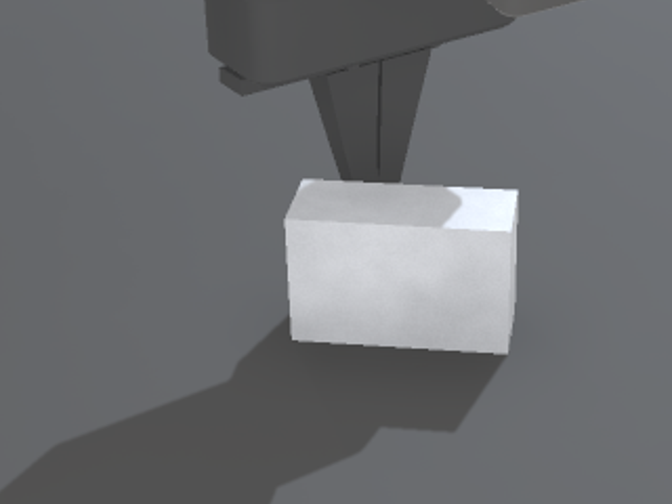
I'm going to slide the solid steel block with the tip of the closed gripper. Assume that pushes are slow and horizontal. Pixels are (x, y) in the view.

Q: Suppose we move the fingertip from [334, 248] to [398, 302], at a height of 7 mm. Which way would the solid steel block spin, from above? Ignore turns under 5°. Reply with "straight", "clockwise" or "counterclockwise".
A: counterclockwise
